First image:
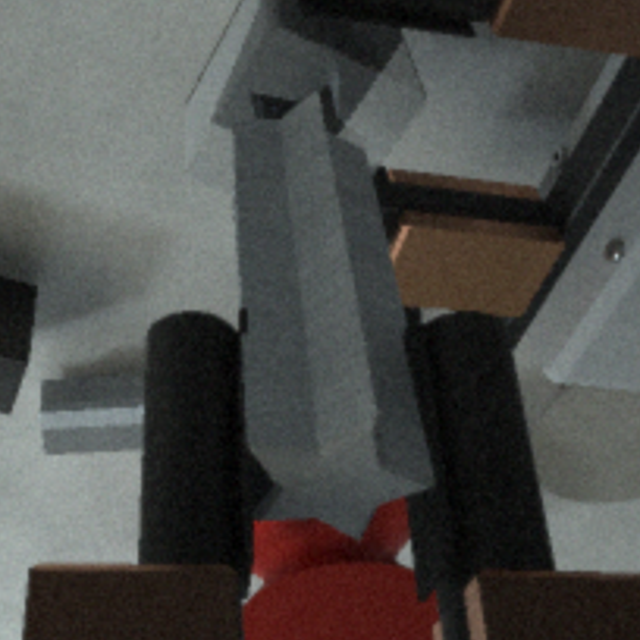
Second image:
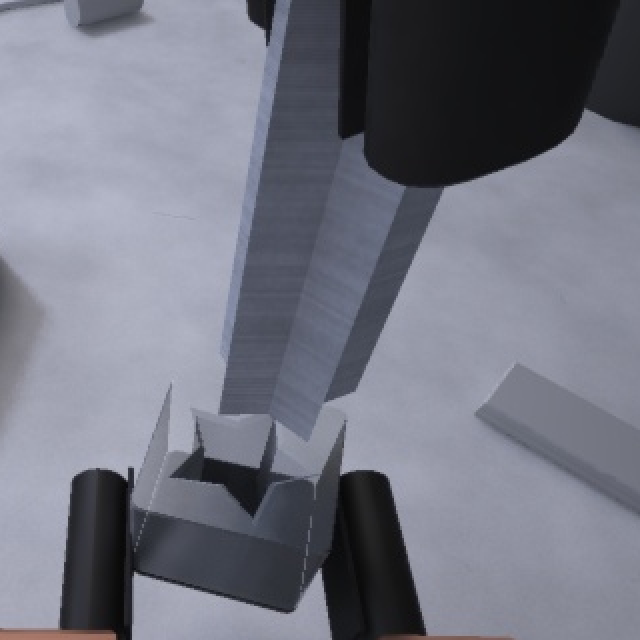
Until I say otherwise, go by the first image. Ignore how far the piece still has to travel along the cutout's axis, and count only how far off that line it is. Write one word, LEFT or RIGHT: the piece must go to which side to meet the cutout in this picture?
RIGHT
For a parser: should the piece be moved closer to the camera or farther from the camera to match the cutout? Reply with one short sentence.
It should be moved farther from the camera.
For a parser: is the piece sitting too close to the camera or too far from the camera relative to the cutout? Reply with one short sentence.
It is too close to the camera.
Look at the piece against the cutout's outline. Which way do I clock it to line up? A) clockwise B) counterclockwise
A
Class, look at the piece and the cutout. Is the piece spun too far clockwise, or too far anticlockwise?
anticlockwise
